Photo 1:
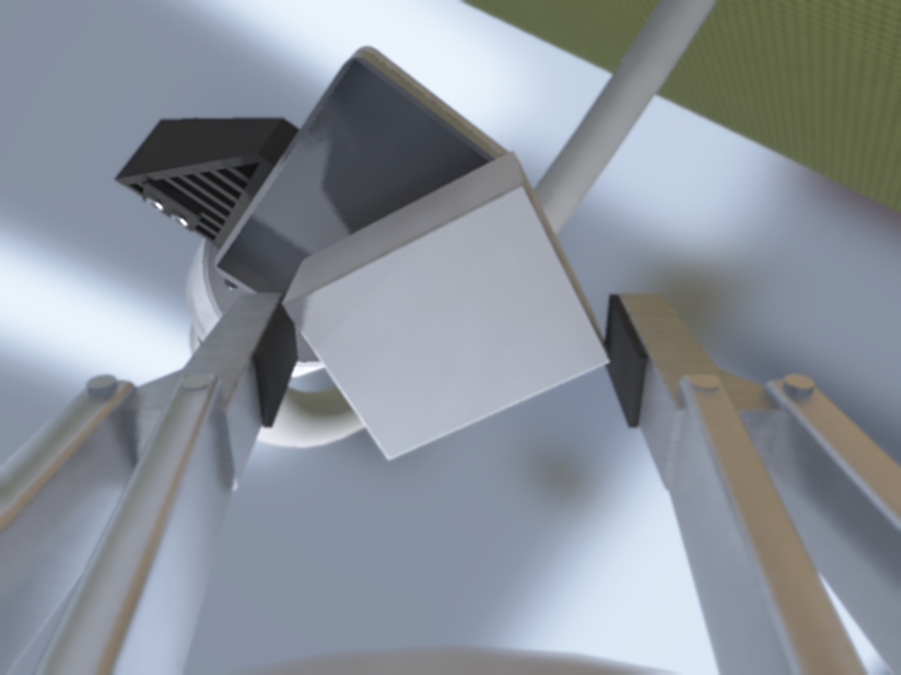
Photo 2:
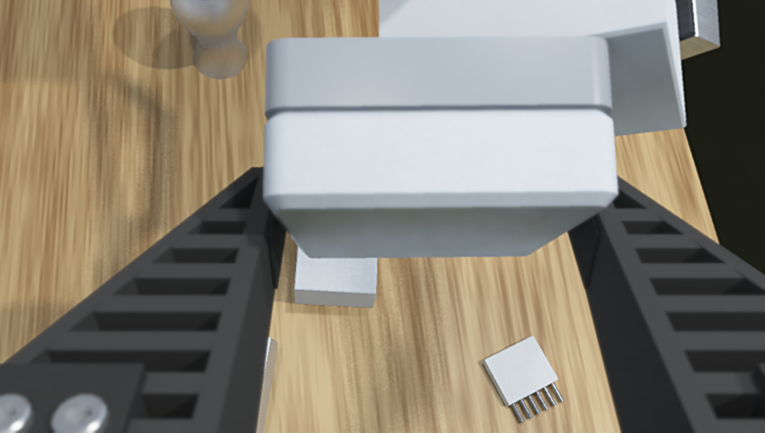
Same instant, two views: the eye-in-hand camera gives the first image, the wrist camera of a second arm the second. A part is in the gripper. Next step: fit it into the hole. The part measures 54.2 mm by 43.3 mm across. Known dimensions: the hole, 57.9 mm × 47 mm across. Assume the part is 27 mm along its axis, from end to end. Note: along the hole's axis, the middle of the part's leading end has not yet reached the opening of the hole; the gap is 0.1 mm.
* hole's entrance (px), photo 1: (368, 230)
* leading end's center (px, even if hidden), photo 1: (450, 284)
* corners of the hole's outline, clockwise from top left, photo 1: (354, 58), (528, 192), (380, 372), (215, 266)
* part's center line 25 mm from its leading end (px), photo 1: (450, 330)
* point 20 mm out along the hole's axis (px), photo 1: (359, 261)
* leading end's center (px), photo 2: (550, 105)
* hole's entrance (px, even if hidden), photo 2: (424, 106)
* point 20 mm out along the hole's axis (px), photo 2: (422, 2)
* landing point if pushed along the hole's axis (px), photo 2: (550, 105)
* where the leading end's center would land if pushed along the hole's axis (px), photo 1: (450, 284)
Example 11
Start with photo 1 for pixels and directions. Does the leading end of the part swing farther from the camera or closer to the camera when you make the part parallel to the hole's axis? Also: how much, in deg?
0.0°
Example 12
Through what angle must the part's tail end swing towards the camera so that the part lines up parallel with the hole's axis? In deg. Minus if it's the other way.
0.0
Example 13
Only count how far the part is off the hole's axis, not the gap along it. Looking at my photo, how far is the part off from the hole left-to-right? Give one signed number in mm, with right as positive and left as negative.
+20.3 mm
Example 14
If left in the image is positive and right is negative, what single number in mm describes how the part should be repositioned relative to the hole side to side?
+20.3 mm
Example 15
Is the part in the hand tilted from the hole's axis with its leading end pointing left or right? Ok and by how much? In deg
0.0°
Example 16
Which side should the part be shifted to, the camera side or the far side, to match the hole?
The camera side, 10.6 mm.
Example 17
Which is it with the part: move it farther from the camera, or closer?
Move it closer to the camera, 10.6 mm.
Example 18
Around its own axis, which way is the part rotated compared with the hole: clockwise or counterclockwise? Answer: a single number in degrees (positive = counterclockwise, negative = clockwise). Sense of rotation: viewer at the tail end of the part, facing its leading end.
-24.9
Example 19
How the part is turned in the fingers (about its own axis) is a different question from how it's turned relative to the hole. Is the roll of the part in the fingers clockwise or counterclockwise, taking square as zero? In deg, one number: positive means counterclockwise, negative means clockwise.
27.9
